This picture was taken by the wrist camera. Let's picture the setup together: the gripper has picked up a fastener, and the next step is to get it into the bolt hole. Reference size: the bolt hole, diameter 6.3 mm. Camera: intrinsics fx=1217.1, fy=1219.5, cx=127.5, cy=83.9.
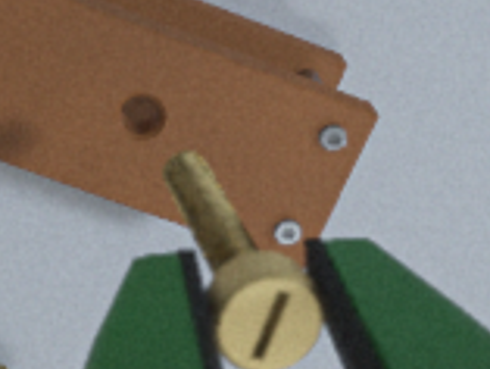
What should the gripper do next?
Swing the fastener's tail end 8° left, pivoting on its leading end. Shift the fastener 5.2 mm left and 1.7 mm away from the camera. Then slide it straight in.
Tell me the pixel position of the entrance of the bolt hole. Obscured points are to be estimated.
(140, 117)
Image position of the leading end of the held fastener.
(184, 170)
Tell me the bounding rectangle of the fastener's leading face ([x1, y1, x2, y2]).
[162, 150, 205, 191]
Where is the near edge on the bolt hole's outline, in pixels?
(137, 97)
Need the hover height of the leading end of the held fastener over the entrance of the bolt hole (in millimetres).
26.5
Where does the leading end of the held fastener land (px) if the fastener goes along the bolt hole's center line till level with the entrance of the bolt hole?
(173, 102)
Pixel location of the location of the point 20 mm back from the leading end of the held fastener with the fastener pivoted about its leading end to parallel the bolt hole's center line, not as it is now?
(195, 239)
